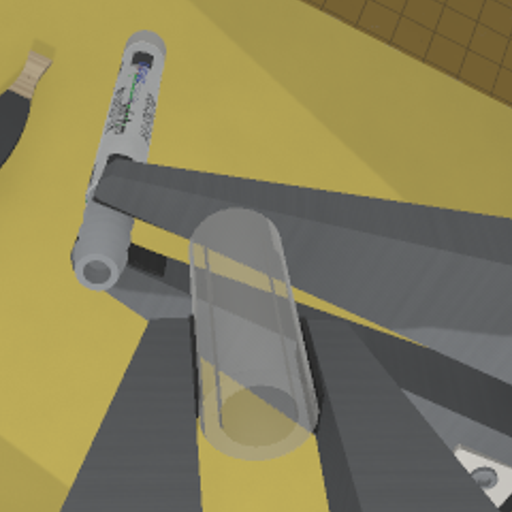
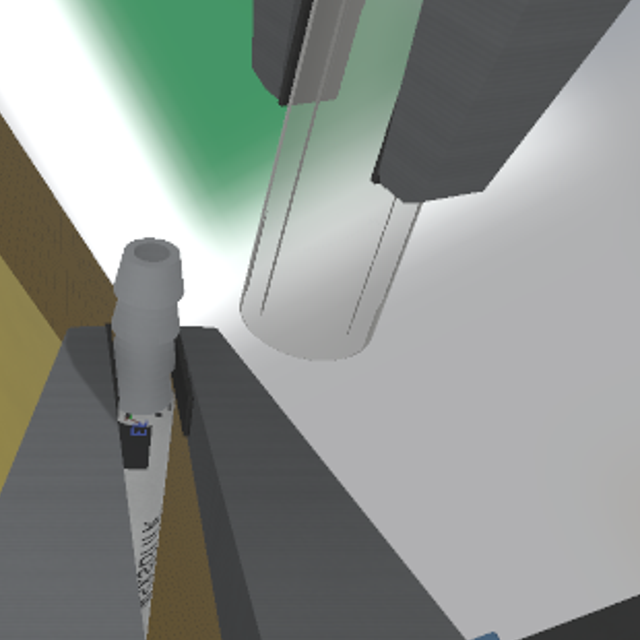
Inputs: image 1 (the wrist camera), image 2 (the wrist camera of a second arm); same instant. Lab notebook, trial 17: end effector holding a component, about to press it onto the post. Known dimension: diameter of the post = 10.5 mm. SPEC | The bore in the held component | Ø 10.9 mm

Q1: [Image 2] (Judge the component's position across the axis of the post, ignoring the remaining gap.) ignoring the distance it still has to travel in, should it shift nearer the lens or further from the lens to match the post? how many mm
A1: further from the lens, 16 mm

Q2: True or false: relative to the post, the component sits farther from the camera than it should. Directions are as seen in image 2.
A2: False

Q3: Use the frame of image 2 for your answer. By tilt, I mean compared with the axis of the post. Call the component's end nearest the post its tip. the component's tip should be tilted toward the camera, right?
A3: yes

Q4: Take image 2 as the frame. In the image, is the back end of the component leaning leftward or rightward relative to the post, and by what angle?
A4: Rightward, 3°

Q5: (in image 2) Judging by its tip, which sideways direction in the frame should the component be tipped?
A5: Right

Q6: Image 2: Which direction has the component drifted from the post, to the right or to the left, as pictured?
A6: It has drifted to the right.

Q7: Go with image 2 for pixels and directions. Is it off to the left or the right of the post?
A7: right
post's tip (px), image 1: (96, 272)
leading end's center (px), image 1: (234, 248)
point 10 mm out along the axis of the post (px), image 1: (90, 302)
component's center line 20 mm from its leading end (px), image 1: (243, 310)
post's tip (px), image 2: (151, 252)
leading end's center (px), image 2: (305, 318)
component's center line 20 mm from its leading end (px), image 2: (348, 177)
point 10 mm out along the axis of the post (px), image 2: (157, 190)
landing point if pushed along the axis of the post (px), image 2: (300, 338)
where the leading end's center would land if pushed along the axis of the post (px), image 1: (234, 239)

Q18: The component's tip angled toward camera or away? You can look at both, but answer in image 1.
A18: away

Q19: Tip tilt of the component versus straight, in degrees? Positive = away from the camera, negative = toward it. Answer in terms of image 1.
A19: +2°

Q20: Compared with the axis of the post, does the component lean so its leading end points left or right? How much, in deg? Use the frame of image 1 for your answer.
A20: 4 degrees left
